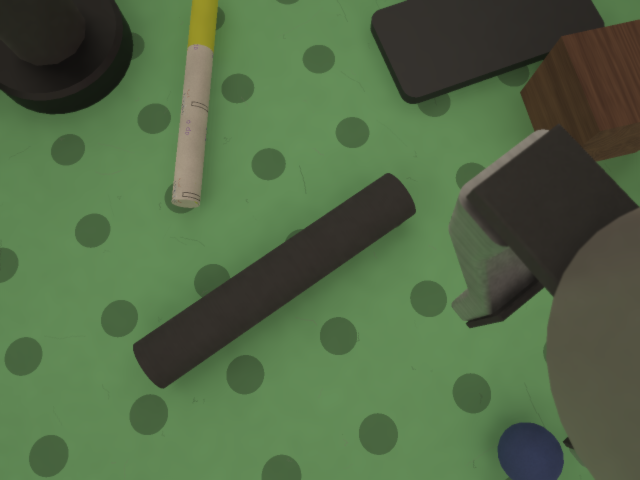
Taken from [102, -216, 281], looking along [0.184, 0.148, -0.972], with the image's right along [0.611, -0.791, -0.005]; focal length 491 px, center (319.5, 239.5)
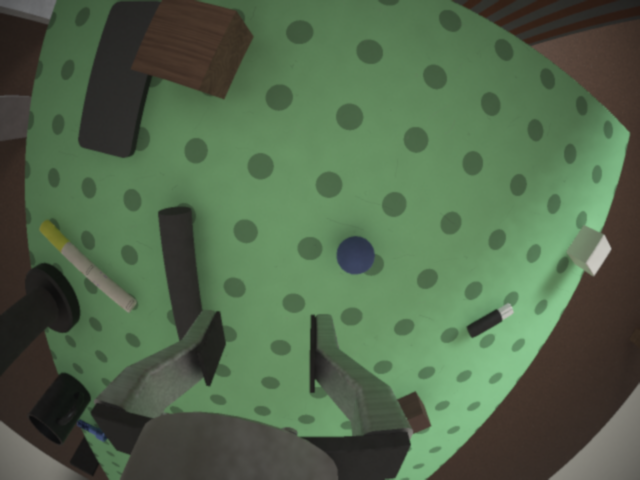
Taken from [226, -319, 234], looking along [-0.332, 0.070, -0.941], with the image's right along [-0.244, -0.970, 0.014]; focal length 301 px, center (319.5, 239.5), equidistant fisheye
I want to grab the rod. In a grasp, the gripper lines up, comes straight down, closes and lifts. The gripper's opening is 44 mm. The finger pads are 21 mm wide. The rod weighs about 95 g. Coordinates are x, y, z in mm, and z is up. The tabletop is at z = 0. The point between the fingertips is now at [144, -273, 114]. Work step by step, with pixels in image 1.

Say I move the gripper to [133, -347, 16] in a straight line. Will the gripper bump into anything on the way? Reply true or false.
Path of the gripper's tip: [537, 363] to [569, 474]
Height above the table: 114 mm to 16 mm
After 113 mm, a finger hits the ball at [520, 440].
Answer: true
